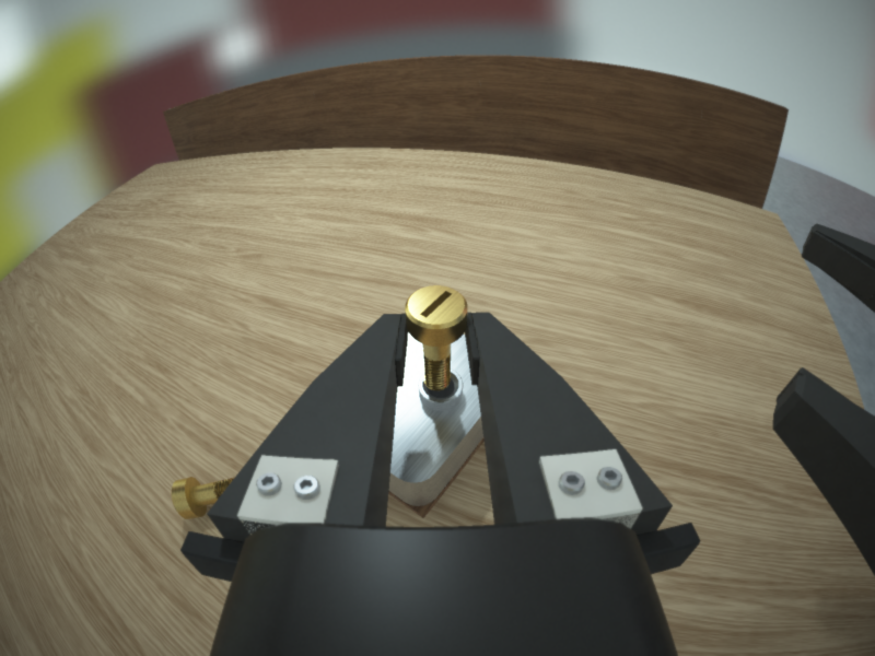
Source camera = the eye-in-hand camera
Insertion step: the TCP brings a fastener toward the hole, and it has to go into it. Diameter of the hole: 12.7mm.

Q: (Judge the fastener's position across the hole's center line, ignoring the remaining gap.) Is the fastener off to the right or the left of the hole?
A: It's off to the left.
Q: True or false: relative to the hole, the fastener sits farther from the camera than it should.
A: True
